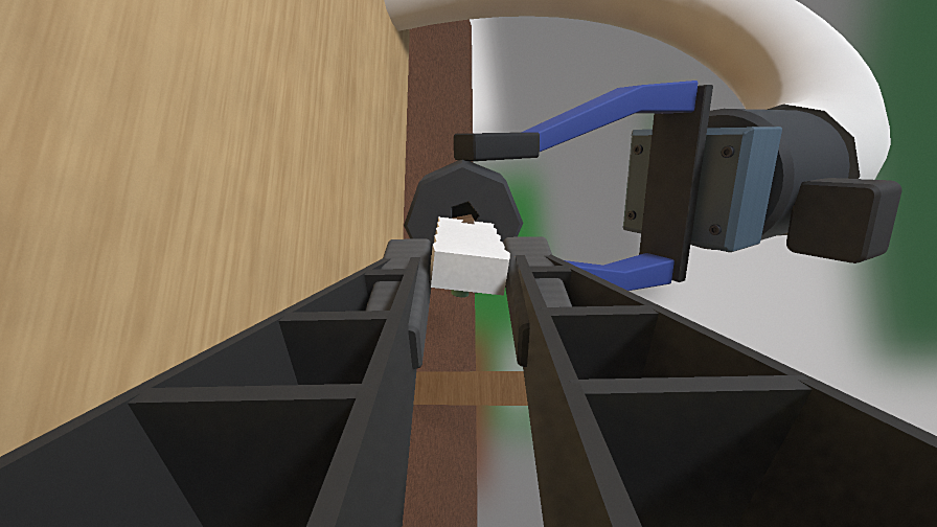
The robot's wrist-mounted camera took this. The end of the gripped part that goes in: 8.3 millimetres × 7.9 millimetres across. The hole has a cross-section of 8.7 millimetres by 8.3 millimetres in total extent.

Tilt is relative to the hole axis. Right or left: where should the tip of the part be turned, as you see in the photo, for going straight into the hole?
right
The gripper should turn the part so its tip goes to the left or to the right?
So the tip goes to the right.
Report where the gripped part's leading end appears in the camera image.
(463, 229)
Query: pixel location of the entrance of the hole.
(463, 216)
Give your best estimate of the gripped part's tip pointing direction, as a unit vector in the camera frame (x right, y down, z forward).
[-0.04, -0.26, 0.96]
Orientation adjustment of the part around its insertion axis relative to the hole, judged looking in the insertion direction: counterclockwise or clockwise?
counterclockwise
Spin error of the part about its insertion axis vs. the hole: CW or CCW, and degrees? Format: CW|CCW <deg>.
CW 8
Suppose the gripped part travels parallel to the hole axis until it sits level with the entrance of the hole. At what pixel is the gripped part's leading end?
(464, 216)
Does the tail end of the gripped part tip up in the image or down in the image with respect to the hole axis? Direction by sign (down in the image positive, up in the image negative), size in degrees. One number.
-2
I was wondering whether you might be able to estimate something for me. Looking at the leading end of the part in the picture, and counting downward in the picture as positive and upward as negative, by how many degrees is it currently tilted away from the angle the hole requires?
+2°
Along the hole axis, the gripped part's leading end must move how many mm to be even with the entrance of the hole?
Can't tell exactly from nearly end-on: about 6 to 20 mm. A side view would settle it.
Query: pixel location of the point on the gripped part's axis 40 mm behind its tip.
(469, 272)
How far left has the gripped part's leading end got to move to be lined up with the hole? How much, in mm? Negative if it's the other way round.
0.0
